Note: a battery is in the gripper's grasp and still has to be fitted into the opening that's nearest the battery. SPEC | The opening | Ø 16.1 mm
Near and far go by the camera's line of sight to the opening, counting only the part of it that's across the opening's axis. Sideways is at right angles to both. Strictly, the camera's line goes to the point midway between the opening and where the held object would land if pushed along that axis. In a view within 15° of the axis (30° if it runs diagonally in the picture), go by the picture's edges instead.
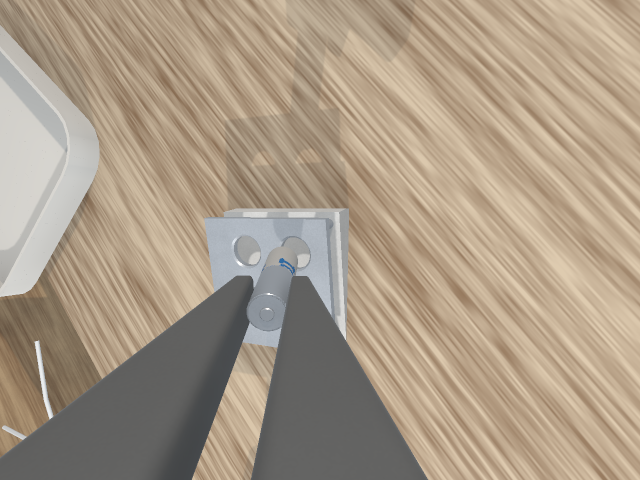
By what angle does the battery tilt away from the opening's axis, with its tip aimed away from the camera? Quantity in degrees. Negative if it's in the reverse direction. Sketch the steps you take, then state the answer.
Tip at [282, 260]
50 mm back along its center line: [267, 313]
If it were straight, that would be at [213, 302]
The difference has a component of 32.4 px towards the camera
At about 2.26 px/mm, that's 32.4 / 2.26 = 14.3 mm
Its tail end leans asin(14.3 / 50) = 17° that way, so its tip points away from the camera
So: 17
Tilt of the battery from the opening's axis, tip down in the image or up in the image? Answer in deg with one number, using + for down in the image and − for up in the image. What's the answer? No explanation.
-14
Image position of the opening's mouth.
[293, 253]
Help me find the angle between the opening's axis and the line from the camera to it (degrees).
31°
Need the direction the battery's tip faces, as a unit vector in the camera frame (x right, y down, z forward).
[0.00, -0.30, 0.95]
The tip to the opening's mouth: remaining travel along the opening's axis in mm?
9.8 mm
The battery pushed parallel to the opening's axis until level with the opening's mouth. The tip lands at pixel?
[292, 255]
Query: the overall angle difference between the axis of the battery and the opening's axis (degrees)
22°
